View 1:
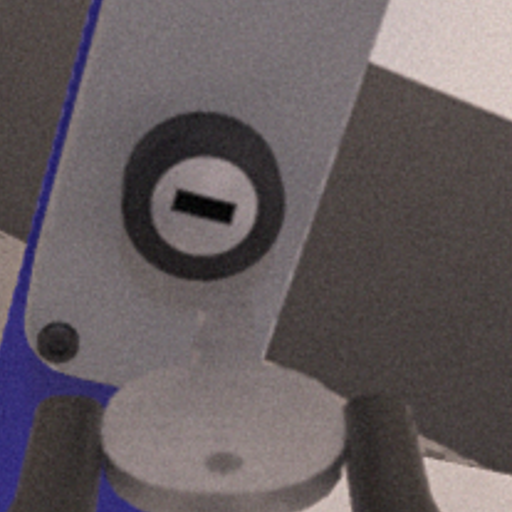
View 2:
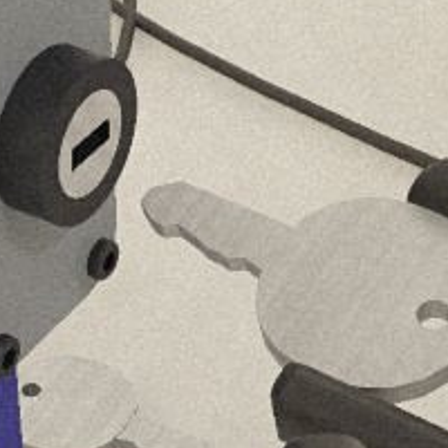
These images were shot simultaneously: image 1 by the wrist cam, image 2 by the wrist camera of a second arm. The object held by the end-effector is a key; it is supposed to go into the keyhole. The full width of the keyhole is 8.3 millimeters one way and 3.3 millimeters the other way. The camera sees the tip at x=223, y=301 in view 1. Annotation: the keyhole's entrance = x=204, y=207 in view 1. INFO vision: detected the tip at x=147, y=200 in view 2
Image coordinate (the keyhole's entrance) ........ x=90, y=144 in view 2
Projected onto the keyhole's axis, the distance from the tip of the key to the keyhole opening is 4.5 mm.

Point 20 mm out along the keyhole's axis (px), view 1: x=211, y=272
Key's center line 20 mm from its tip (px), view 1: x=223, y=378
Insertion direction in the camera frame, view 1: [-0.07, -0.41, 0.91]
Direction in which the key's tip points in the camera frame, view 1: [-0.01, -0.42, 0.91]
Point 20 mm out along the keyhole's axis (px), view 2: x=234, y=193
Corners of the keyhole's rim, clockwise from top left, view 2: x=70, y=149, x=108, y=116, x=109, y=138, x=71, y=171
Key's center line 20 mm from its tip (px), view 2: x=283, y=258
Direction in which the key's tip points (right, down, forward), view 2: [-0.80, -0.37, 0.48]
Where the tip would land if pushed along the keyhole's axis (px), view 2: x=116, y=189
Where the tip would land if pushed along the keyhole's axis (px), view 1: x=221, y=286
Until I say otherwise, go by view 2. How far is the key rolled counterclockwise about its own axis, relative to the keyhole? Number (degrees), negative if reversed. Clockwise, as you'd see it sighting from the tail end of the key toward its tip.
17
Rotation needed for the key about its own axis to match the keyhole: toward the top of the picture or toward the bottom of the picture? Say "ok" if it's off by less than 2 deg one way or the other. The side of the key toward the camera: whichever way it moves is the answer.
Up
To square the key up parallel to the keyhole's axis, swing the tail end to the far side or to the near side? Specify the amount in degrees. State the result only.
1 deg to the far side
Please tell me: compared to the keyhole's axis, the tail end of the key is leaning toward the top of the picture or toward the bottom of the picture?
Down
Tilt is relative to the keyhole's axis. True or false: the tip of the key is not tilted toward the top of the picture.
False
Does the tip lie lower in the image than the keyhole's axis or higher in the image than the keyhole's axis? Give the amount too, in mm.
4.3 mm lower
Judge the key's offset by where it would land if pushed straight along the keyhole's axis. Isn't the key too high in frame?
No
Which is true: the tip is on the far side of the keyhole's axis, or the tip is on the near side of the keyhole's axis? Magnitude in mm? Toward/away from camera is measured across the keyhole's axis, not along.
10.8 mm to the far side
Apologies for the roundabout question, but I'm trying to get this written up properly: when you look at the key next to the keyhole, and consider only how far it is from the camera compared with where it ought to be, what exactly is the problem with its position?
It's too far from the camera
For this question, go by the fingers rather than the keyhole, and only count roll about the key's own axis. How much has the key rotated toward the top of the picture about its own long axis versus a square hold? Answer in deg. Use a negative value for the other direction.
0
